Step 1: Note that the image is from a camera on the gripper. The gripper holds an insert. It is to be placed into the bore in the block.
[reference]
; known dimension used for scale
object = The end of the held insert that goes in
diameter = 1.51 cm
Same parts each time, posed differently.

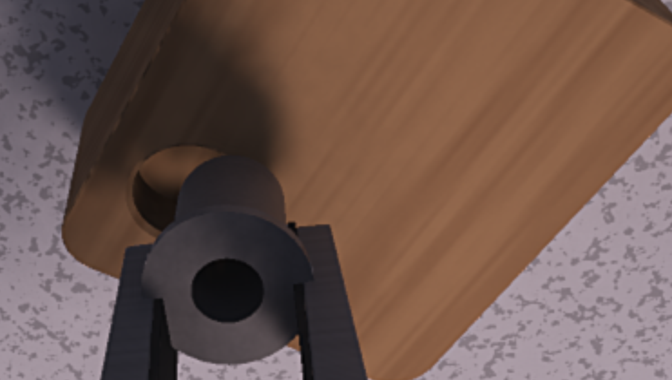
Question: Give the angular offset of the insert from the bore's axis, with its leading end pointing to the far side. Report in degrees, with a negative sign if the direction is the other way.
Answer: 12
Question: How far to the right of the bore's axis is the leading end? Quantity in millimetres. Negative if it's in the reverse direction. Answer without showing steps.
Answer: 6.2
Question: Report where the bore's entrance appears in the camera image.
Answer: [188, 196]
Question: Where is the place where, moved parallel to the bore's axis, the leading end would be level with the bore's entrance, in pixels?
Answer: [230, 189]

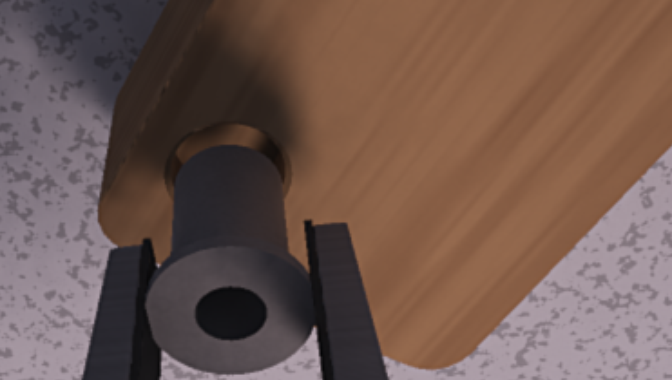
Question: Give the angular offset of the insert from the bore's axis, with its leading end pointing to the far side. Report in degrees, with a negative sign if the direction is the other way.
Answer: 0
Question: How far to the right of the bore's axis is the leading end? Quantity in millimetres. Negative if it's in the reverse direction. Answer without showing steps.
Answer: 0.0
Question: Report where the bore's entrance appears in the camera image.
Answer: [228, 176]
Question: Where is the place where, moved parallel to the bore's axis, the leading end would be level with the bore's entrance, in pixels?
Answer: [228, 176]

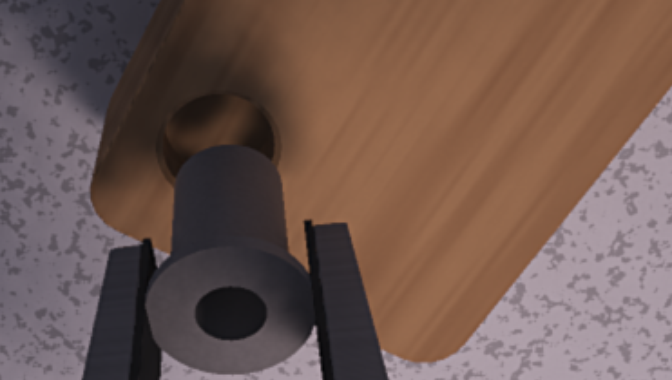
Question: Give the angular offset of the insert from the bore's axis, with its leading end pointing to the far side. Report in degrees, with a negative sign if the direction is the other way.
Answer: -8
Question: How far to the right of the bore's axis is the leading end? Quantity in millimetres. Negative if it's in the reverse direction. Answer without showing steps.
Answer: 1.1
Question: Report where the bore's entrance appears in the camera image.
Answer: [218, 149]
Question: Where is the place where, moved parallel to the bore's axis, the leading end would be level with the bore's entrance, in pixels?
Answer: [227, 166]

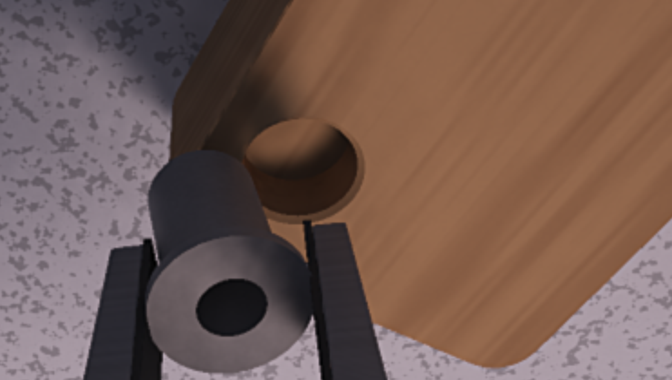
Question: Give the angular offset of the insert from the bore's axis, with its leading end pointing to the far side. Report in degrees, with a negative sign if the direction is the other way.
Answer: 4
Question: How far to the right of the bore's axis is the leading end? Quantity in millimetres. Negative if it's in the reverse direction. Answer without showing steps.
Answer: -14.0
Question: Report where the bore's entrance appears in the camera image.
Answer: [300, 172]
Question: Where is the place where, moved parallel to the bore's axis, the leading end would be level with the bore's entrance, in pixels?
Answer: [201, 186]

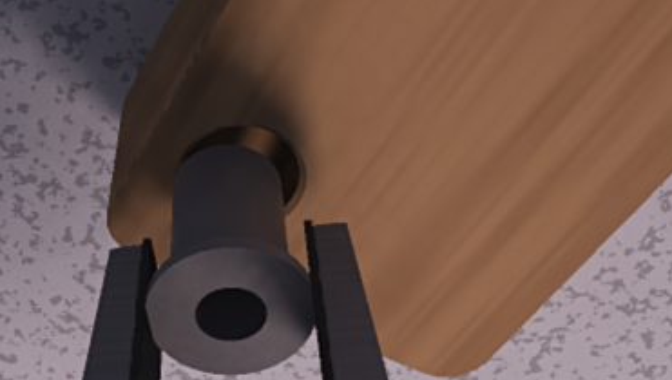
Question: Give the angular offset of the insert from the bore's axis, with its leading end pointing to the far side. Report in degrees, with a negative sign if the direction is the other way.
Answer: 0
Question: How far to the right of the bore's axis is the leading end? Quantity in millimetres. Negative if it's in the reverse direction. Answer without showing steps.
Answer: -1.9
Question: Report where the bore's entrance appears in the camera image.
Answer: [240, 180]
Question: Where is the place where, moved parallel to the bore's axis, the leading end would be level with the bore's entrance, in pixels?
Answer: [227, 189]

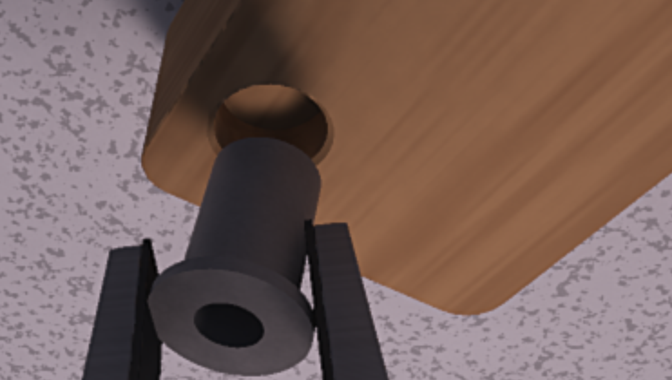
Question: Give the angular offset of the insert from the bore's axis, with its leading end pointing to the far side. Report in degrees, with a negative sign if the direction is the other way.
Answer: 0
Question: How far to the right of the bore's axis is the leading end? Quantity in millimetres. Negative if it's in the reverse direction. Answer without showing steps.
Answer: 0.0
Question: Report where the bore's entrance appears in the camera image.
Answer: [270, 133]
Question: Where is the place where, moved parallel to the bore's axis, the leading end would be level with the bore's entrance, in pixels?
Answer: [269, 134]

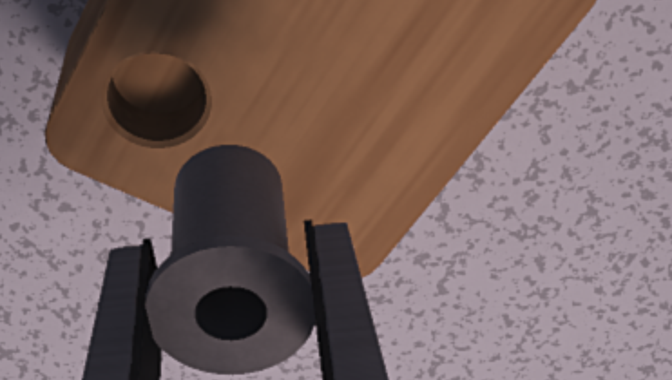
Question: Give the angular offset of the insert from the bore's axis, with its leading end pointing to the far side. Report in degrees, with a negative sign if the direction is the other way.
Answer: 0
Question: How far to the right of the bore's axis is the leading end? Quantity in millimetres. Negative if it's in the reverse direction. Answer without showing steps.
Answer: 11.4
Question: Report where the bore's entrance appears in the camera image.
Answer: [156, 101]
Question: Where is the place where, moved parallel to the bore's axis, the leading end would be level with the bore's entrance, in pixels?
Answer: [226, 90]

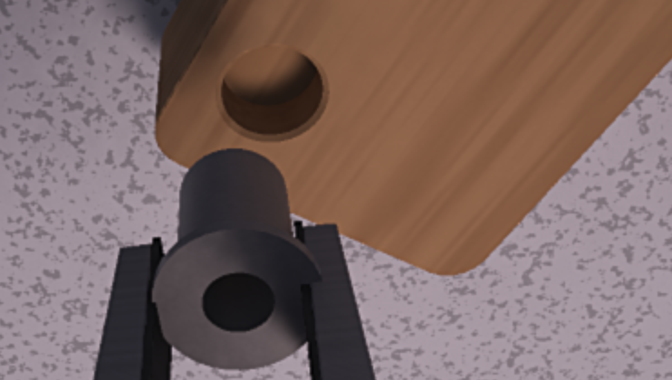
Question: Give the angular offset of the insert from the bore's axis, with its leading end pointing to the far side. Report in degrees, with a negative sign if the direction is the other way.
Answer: 7
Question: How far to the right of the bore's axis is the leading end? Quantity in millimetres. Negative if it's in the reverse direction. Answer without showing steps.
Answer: -6.8
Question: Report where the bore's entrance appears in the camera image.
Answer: [272, 94]
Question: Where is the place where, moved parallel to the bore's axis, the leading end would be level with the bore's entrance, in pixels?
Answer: [230, 101]
